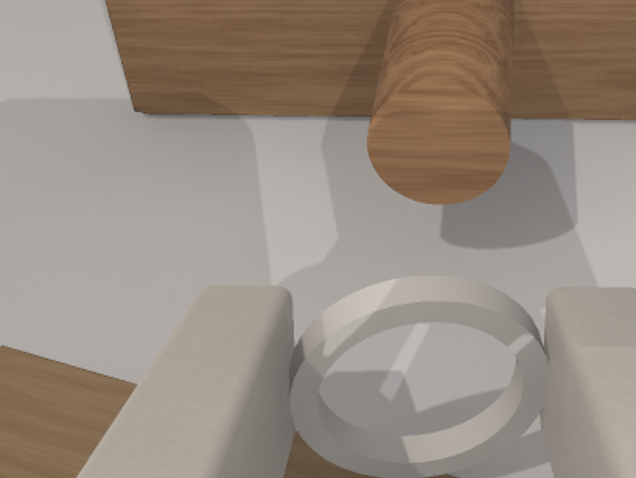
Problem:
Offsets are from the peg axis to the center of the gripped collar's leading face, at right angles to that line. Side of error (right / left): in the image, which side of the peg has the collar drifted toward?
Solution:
Right
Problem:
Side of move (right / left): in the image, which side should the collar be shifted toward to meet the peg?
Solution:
Left
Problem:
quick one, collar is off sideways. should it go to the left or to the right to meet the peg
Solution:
to the left
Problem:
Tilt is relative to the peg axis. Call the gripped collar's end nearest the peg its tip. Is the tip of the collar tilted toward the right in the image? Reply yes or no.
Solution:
no
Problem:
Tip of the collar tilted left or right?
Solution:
Left
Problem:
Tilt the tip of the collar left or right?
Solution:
Right
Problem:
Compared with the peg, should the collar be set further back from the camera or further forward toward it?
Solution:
Further forward
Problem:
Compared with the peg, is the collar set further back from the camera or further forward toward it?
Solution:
Further back
